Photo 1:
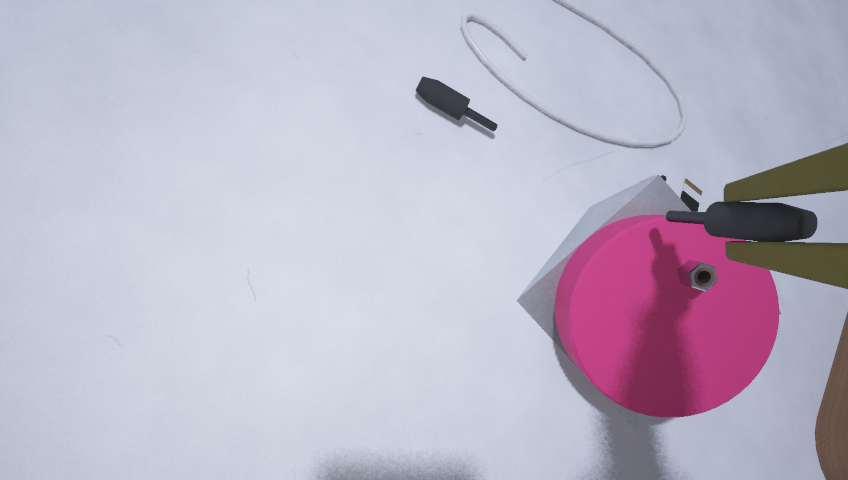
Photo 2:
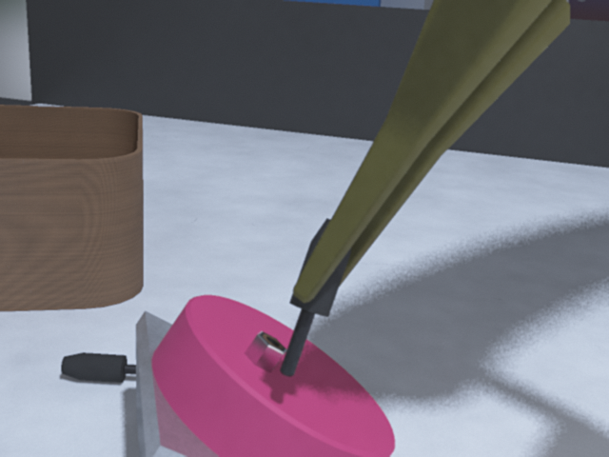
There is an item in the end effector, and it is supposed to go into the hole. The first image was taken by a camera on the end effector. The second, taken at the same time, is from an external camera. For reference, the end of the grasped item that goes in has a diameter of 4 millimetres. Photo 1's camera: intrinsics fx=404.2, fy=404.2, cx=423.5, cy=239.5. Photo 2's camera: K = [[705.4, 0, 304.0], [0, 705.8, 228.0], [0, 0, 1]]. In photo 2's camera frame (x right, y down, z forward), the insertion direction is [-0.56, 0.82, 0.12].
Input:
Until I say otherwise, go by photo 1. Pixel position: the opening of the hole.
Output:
[704, 277]

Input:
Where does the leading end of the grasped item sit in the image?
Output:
[669, 216]

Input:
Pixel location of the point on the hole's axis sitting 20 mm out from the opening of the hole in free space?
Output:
[746, 288]

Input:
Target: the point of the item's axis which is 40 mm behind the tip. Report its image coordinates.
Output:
[798, 224]

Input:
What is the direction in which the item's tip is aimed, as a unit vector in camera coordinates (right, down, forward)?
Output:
[-0.25, -0.11, 0.96]

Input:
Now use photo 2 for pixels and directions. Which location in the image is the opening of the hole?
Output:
[272, 341]

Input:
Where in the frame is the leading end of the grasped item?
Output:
[285, 374]

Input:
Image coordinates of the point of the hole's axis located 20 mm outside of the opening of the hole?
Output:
[310, 287]

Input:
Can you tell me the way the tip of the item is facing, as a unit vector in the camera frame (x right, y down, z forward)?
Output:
[-0.33, 0.94, -0.01]

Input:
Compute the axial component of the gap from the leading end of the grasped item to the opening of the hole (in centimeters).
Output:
0.21 cm

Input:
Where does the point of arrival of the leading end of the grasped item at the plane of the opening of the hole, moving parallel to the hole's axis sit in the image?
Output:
[281, 381]

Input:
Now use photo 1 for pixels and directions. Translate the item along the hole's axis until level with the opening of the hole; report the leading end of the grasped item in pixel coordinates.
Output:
[665, 215]

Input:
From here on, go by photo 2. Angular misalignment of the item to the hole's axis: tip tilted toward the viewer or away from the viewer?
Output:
Toward

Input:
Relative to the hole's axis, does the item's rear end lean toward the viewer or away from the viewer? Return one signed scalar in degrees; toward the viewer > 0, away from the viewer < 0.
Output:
-6

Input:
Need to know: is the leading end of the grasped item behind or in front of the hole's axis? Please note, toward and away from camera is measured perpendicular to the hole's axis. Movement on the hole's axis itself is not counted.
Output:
In front

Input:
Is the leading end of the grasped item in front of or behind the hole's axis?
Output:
In front

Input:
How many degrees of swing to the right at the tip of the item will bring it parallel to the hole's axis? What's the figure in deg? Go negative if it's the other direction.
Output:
-16

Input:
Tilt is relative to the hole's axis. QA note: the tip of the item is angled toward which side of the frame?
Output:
Right
